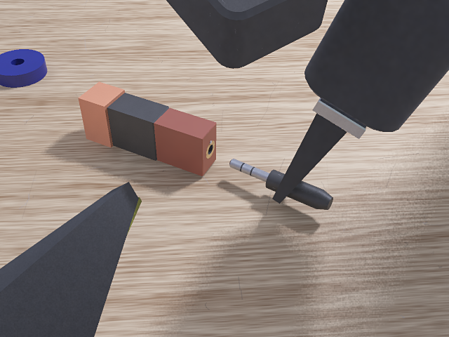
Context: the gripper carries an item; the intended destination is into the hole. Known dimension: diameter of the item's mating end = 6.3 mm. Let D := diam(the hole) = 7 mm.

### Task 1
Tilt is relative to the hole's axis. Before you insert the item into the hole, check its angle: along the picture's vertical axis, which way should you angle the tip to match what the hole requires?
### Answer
Down
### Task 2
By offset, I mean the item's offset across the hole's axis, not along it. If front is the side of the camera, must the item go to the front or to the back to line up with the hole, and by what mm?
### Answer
To the front, 3.1 mm.
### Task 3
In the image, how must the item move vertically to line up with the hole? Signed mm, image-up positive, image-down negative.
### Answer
+3.7 mm
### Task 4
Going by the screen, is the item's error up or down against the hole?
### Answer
The error is down on the screen.
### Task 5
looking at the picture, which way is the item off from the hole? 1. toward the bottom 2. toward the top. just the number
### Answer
1
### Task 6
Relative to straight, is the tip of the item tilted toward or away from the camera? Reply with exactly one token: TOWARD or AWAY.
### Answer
AWAY
